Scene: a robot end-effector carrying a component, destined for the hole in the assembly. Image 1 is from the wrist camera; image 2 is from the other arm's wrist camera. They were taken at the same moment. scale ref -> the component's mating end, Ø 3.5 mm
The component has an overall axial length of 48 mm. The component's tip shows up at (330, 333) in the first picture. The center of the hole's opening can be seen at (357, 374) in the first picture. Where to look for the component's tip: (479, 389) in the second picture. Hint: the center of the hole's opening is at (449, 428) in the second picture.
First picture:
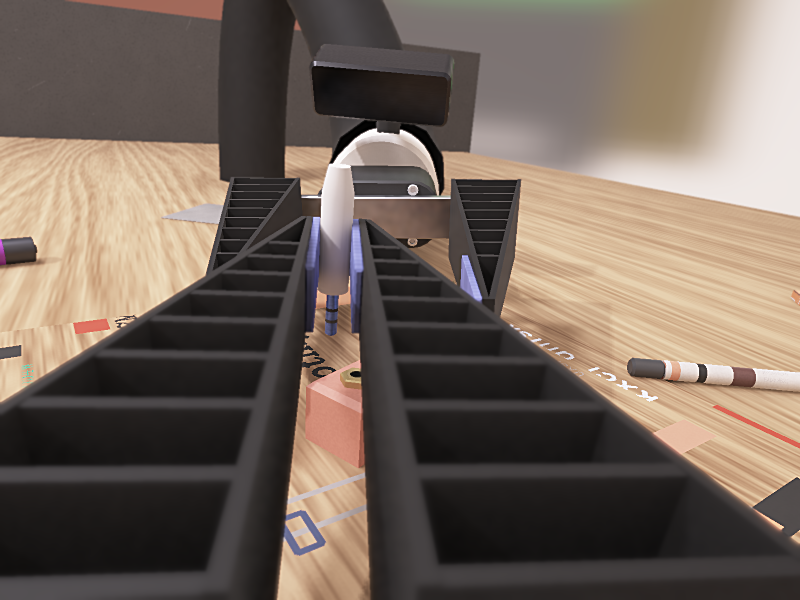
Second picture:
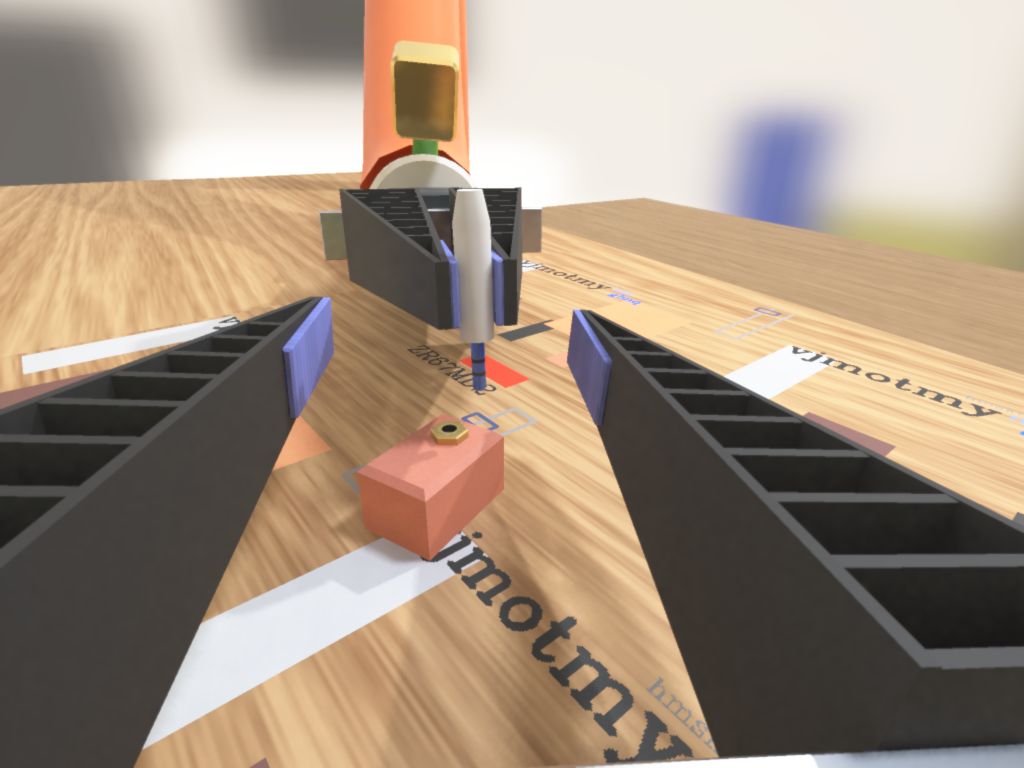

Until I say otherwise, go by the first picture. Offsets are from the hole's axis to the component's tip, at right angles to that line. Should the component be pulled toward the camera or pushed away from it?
pulled
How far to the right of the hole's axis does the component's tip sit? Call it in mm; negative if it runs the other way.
-8.2
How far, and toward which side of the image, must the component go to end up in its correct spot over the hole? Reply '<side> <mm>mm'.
right 8.2mm
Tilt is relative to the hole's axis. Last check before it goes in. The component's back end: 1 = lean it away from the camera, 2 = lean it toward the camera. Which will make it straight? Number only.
1
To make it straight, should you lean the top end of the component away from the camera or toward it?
away
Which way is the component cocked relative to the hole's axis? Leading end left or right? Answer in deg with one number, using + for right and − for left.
-1
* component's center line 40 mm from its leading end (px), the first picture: (338, 198)
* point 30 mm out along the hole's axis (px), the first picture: (361, 278)
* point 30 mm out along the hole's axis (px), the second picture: (444, 322)
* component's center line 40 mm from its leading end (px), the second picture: (471, 229)
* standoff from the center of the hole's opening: 12.1 mm
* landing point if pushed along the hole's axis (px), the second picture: (480, 429)
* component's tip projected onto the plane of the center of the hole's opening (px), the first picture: (329, 371)
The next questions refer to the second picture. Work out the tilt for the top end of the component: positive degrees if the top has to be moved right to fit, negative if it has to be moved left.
+2°
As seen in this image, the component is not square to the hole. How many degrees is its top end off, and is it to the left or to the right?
2 degrees, to the left
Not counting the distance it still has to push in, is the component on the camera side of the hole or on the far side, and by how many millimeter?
On the camera side, 0.9 mm.
